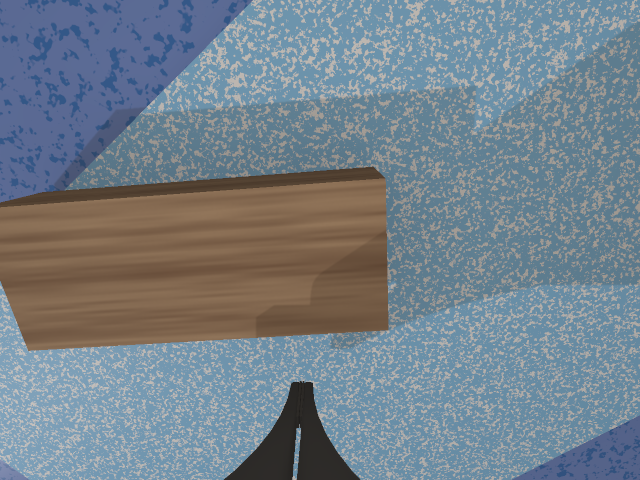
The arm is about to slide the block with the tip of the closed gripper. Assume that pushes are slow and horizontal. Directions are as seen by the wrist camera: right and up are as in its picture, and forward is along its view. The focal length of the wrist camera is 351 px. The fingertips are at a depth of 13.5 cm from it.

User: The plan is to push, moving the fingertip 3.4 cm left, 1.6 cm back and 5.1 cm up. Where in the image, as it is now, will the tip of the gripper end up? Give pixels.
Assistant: [199, 256]

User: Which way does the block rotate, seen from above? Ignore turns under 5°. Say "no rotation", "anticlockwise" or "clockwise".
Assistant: no rotation
